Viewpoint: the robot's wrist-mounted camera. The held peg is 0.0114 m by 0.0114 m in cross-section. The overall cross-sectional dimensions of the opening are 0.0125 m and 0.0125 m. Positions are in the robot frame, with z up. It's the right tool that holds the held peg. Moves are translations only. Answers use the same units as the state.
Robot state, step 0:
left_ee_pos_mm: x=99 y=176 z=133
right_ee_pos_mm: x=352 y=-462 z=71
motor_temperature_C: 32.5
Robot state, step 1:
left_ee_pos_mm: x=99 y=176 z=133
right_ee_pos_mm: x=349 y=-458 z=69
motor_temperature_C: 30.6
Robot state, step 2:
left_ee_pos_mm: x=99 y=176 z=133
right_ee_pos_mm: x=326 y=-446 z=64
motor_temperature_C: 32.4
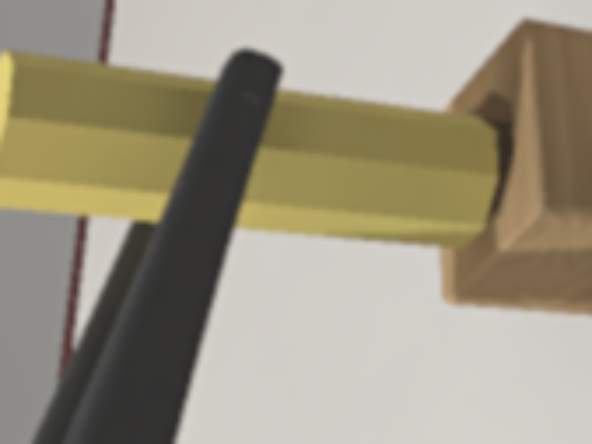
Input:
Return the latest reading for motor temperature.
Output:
32.4 C

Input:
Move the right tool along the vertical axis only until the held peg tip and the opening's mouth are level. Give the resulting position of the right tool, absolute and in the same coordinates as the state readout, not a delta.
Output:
x=326 y=-446 z=63

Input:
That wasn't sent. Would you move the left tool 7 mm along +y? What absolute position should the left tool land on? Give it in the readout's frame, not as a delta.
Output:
x=99 y=183 z=133
